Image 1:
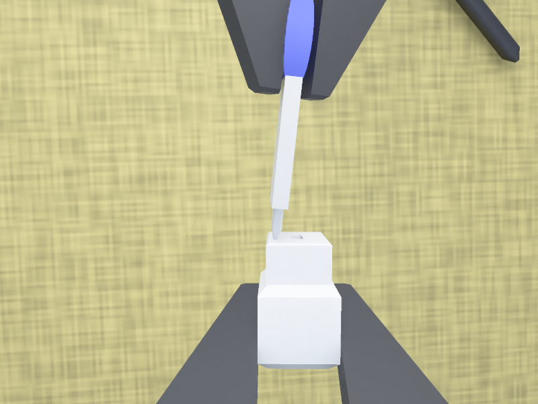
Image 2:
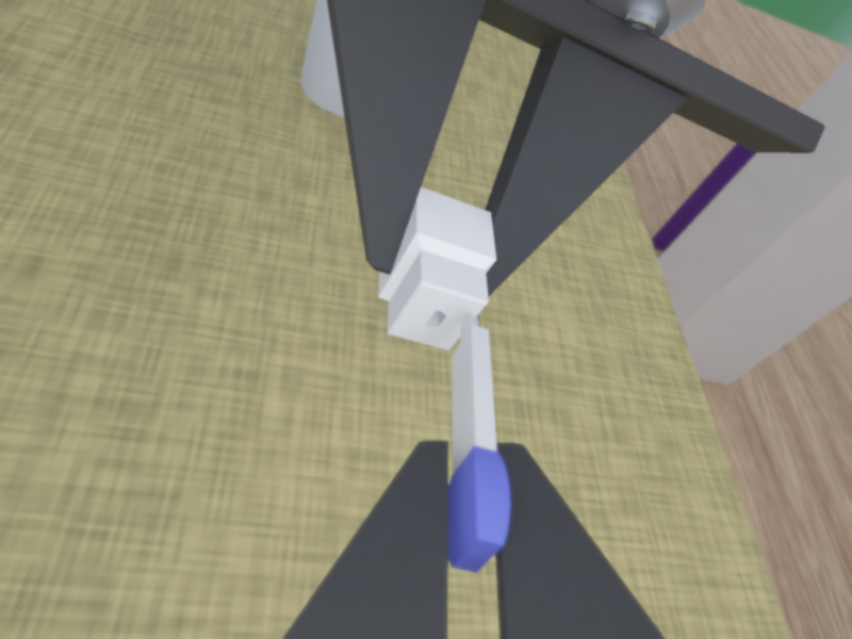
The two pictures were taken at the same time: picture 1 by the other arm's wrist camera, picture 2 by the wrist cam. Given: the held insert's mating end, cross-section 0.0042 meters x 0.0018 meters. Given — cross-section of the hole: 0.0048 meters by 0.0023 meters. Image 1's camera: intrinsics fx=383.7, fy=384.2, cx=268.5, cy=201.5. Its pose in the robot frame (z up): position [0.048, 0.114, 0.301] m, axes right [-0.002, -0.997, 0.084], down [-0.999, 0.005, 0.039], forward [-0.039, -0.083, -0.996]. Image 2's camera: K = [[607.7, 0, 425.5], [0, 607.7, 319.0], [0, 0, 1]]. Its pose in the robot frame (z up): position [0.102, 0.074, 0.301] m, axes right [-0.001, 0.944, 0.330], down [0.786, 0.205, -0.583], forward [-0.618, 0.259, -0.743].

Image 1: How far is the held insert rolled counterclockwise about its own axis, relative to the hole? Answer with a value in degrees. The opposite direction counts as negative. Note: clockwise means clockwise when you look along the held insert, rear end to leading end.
4

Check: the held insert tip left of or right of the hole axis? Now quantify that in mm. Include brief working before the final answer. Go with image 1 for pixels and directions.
Leading end at [274, 238], hole at [296, 237]
Gap along the axis ≈ 0.3 mm
Pushed straight in, it lands at [274, 239]
Its miss has a component of 21.8 px left
Scale that way ≈ 5.05 px/mm
Offset = 21.8 / 5.05 = 4.3 mm
So: left, 4.3 mm

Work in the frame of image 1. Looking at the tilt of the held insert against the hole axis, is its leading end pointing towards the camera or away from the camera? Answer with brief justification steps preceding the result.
Leading end at [274, 238]
30 mm back along its center line: [291, 77]
If it were straight, that would be at [275, 80]
The difference has a component of 4.6 px towards the camera
At about 1.35 px/mm, that's 4.6 / 1.35 = 3.4 mm
Its rear end leans asin(3.4 / 30) = 7° that way, so its leading end points away from the camera
So: away

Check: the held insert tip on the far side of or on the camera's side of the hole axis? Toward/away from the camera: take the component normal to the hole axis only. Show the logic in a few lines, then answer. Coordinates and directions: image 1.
Image 1: leading end at [274, 238], hole at [296, 237]
Image 2: leading end at [469, 315], hole at [436, 319]
Let g be the gap along the axis, d the offset away from image 1's camera, and s the offset to the right in image 1
s ≈ -4.3 mm
In image 1 it looks -0.3 mm out along the axis: 0.99 g + 0.16 d = -0.3
In image 2 it looks 5.5 mm across the axis (right is positive): -0.47 d - 0.88 s = 5.5
Solving: g = 0.3 mm, d = -3.7 mm
So: camera's side

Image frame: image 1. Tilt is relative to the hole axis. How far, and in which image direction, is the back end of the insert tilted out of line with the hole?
6° to the right
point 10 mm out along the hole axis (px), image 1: [297, 187]
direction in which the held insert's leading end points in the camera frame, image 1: [-0.10, 0.98, 0.19]
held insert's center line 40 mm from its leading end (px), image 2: [476, 536]
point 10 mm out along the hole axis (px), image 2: [437, 367]
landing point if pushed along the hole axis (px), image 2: [469, 314]

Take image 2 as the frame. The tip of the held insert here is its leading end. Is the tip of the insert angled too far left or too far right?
Too far right

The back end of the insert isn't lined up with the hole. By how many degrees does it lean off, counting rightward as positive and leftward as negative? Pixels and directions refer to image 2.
-2°
